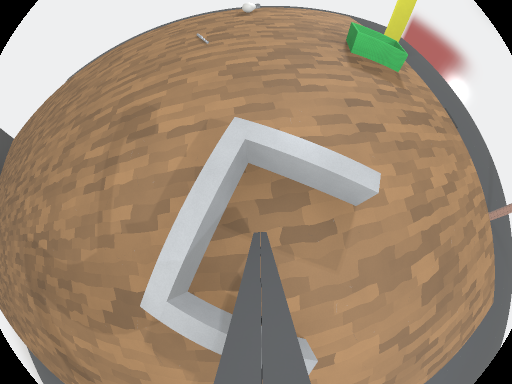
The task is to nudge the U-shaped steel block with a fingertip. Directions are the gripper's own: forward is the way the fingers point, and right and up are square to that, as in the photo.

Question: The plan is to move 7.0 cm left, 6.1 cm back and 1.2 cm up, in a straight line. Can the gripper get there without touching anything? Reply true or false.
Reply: true

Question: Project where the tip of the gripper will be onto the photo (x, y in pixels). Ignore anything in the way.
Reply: (105, 315)

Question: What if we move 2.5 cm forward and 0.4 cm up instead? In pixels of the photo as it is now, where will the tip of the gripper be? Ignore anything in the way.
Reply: (259, 207)
